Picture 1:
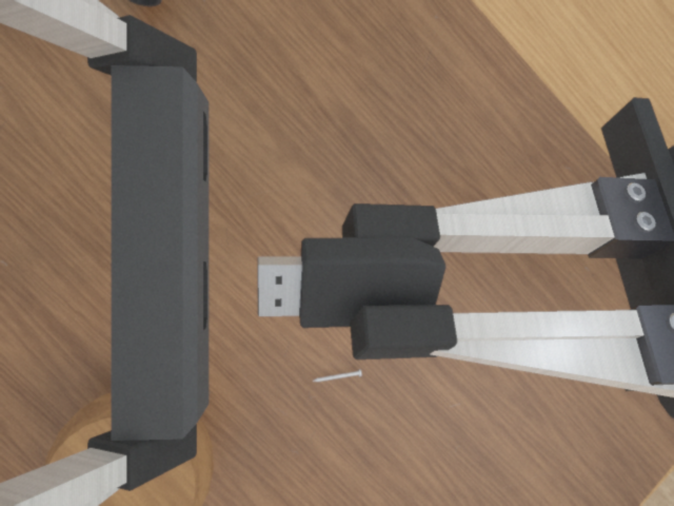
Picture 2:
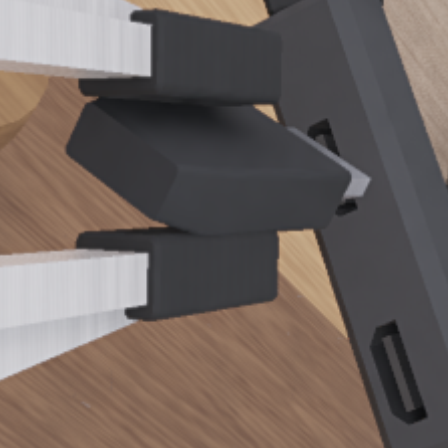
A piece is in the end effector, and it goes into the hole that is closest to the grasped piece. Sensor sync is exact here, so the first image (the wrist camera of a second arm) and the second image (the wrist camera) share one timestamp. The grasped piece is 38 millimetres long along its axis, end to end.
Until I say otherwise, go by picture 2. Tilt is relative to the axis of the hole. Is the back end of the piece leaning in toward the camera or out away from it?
away
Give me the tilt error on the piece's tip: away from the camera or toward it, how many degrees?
Toward the camera, 4.1°
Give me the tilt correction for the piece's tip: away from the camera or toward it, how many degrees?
Away from the camera, 4.1°
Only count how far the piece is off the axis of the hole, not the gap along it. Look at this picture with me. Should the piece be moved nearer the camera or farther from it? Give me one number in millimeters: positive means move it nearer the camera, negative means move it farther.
-6.2 mm
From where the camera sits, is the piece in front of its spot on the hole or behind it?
in front
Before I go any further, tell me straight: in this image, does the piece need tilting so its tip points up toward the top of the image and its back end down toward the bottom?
No
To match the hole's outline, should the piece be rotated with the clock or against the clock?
with
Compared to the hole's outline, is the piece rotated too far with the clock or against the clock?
against
